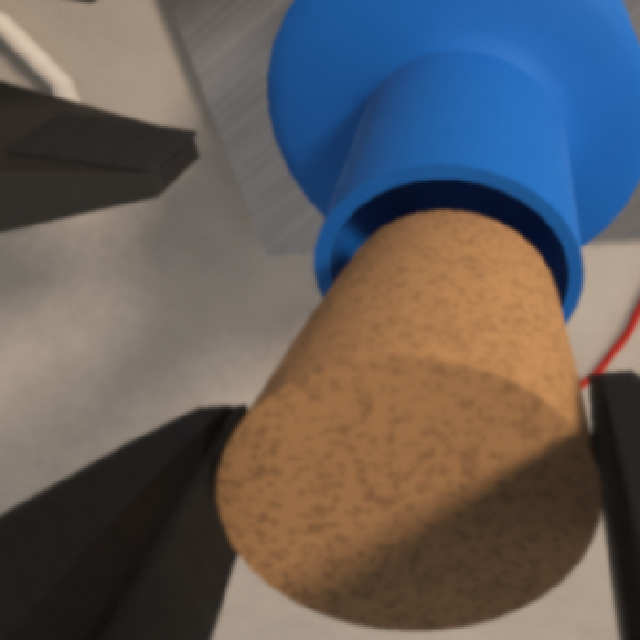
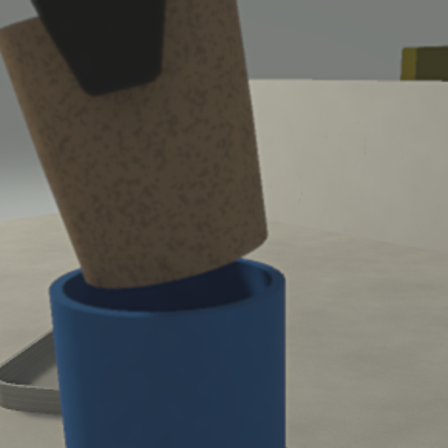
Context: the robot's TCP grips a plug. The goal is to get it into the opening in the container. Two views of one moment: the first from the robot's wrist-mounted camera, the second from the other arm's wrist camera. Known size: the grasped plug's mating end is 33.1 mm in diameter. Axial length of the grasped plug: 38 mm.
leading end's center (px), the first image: (451, 309)
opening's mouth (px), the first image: (452, 280)
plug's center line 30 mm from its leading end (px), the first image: (426, 455)
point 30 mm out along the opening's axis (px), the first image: (434, 450)
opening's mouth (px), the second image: (167, 281)
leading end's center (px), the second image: (176, 254)
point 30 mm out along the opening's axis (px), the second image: (157, 85)
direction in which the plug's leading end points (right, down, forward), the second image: [0.22, 0.90, 0.38]
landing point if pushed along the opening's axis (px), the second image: (177, 280)
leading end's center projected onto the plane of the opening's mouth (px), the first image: (453, 289)

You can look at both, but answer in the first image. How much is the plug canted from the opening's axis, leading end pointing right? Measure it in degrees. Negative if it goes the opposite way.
+2

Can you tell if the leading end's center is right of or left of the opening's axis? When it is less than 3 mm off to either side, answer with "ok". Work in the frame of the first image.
ok

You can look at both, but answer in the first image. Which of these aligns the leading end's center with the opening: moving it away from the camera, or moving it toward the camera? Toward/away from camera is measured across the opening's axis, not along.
toward

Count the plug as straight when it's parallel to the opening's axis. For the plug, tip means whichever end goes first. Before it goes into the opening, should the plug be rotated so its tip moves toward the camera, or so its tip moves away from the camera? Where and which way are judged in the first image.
It should be rotated so its tip moves toward the camera.

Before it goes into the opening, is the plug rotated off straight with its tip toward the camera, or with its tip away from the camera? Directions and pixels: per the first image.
It's rotated with its tip away from the camera.

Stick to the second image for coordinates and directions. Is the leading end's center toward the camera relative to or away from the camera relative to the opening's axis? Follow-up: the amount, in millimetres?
0.0 mm
